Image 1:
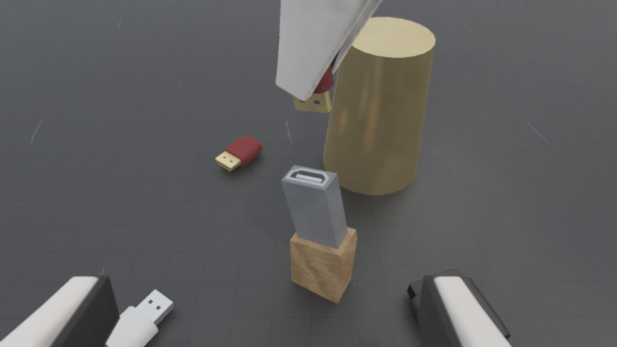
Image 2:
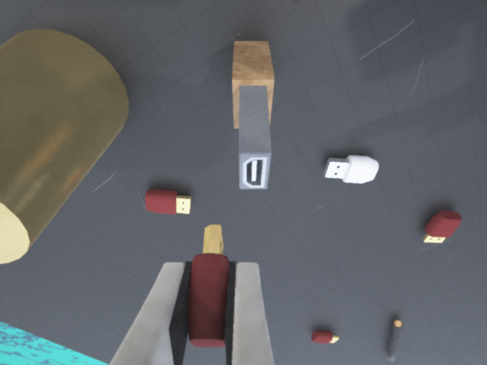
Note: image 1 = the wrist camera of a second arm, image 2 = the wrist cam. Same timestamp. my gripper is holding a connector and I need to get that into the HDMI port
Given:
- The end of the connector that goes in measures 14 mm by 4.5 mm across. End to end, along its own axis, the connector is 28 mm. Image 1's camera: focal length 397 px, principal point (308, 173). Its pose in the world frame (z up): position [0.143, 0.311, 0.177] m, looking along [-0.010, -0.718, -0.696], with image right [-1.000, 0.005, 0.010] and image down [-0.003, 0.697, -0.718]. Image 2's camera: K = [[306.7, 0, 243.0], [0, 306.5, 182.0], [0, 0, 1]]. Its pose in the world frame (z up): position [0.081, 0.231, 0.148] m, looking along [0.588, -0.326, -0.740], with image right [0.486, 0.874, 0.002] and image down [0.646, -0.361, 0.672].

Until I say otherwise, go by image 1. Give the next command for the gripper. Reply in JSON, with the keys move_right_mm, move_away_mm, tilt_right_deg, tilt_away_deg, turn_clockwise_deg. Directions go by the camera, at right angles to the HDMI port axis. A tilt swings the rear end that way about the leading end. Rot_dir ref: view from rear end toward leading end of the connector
{"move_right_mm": -7.8, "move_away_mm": -9.5, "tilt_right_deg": 0, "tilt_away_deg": 0, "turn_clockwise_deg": 0}
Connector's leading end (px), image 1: (314, 108)
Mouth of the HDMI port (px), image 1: (308, 176)
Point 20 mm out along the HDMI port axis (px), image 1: (298, 133)
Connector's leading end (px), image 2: (214, 234)
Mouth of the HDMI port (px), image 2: (254, 173)
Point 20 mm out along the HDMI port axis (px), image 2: (255, 226)
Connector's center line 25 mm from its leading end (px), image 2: (208, 327)
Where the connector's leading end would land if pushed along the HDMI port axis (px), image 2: (217, 172)
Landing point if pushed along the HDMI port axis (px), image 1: (324, 158)
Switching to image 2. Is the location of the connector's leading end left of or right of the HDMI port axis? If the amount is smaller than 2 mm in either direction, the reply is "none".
Left
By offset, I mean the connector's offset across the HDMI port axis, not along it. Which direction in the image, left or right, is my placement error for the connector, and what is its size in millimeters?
Left, 12.2 mm
